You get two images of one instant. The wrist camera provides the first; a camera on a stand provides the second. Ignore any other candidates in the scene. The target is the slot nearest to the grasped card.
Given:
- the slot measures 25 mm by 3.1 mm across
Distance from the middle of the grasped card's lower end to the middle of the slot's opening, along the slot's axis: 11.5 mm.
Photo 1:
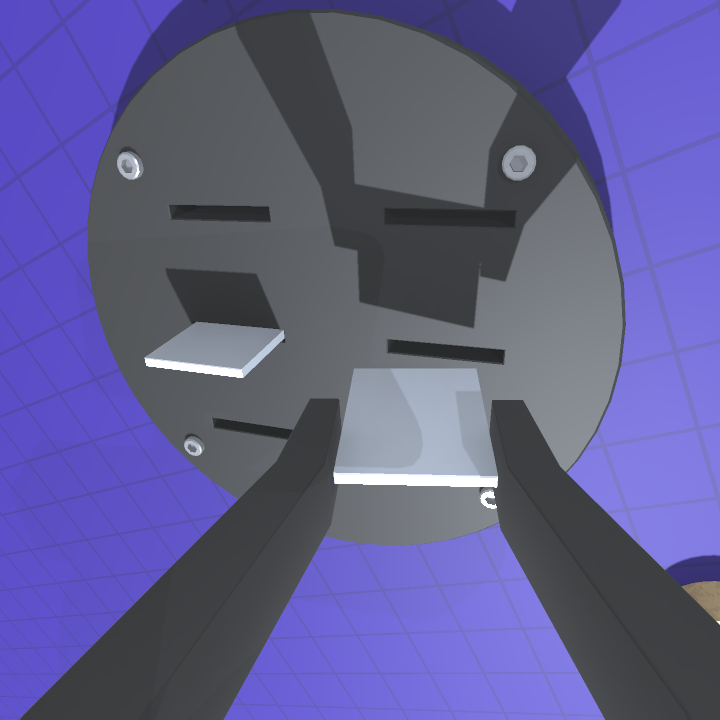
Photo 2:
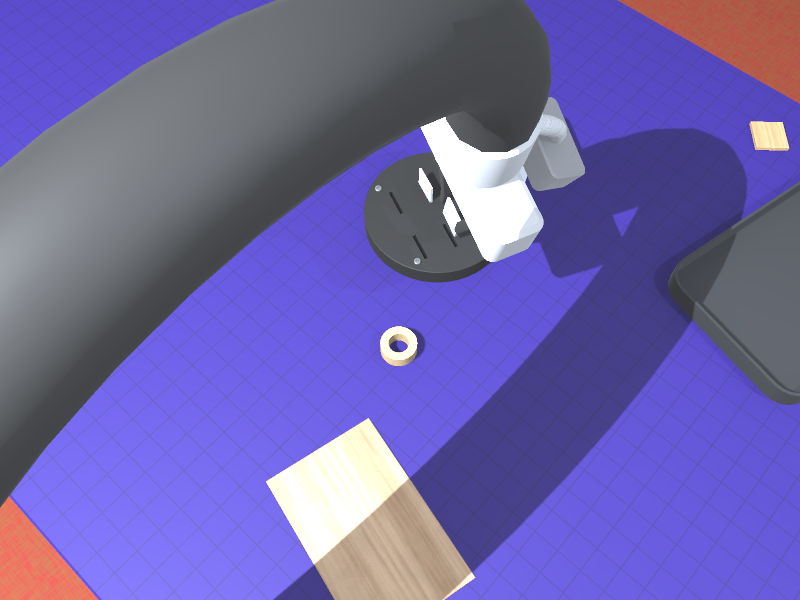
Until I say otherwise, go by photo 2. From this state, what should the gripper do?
Tilt the grasped card's back end 5° left and 12° farther from the camera, pivoting on its leading end. Move the grasped card 2 mm right and 3 mm closer to the camera. Then push it straight in.

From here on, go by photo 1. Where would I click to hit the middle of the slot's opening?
[443, 351]

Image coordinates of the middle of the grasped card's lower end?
[414, 372]

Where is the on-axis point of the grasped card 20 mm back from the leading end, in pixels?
[414, 432]

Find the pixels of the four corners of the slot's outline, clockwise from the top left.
[387, 339], [503, 350], [502, 363], [387, 352]

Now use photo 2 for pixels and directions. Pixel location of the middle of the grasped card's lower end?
[449, 224]

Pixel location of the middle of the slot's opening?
[450, 235]

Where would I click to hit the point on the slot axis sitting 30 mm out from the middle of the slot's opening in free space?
[452, 215]

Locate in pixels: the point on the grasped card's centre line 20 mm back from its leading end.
[452, 215]

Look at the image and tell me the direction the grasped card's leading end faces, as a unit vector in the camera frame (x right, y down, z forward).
[-0.07, 0.27, 0.96]

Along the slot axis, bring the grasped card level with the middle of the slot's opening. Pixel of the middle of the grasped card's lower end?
[448, 231]

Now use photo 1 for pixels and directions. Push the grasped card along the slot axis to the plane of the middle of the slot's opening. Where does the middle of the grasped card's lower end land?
[426, 347]

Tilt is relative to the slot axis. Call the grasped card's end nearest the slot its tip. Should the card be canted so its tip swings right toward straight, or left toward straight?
Right

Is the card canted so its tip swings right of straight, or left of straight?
Left
